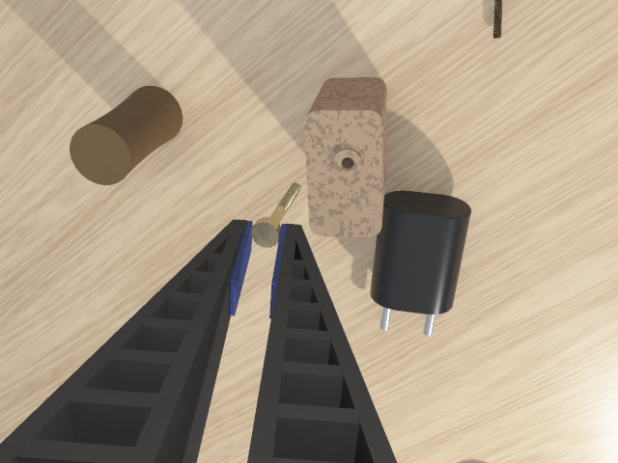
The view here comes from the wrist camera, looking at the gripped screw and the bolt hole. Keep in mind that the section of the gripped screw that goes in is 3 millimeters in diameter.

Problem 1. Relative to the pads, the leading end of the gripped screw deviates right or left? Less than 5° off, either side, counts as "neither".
right
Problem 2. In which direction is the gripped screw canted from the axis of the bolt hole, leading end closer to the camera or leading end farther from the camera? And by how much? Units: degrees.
closer, 5°
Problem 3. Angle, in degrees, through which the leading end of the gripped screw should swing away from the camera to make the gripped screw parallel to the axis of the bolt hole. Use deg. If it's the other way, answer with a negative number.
5
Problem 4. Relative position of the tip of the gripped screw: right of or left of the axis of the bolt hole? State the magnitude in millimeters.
left, 12.4 mm
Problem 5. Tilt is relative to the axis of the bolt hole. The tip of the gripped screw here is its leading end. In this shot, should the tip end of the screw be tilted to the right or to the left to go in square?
It should be tilted to the left.
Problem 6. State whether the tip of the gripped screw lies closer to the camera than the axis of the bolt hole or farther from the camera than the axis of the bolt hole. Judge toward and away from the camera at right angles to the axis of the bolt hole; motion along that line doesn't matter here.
closer
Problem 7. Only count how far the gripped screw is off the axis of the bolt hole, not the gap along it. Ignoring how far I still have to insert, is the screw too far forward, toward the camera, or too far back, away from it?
It's too far forward.
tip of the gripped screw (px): (296, 186)
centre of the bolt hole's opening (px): (347, 163)
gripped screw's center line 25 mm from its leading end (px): (268, 230)
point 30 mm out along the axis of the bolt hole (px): (338, 199)
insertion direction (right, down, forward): [0.14, -0.44, 0.89]
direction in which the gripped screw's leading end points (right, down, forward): [0.26, -0.48, 0.84]
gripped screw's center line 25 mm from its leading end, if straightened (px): (280, 225)
